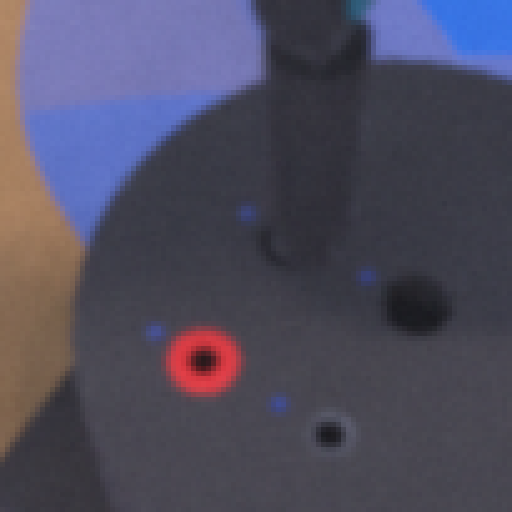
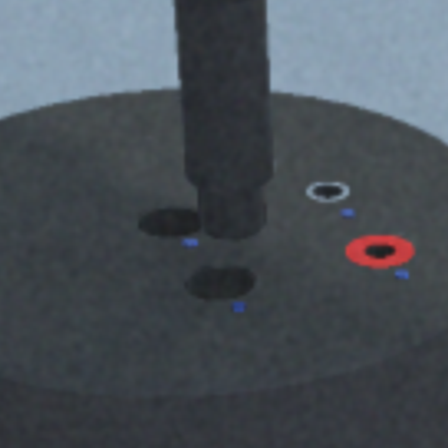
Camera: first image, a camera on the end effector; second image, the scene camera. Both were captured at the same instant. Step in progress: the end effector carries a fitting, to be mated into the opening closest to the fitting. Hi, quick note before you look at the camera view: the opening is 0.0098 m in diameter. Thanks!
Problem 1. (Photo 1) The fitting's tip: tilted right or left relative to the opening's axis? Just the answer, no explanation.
right
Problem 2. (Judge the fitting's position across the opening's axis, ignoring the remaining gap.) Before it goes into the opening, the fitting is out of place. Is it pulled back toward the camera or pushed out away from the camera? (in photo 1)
Pulled back
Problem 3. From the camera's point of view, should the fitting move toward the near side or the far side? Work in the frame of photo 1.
Toward the far side.
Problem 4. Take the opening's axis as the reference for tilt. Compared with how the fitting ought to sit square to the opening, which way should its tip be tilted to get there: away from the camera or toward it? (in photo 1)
Away from the camera
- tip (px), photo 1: [307, 244]
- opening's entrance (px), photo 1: [294, 239]
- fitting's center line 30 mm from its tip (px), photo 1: [316, 82]
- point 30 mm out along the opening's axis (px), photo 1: [306, 95]
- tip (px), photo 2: [232, 224]
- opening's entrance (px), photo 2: [219, 282]
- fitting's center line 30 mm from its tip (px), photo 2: [221, 27]
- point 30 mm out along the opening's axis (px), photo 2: [210, 81]
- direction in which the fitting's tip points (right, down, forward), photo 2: [-0.01, 0.81, 0.59]
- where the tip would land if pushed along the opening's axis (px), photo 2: [234, 264]
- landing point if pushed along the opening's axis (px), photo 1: [304, 269]
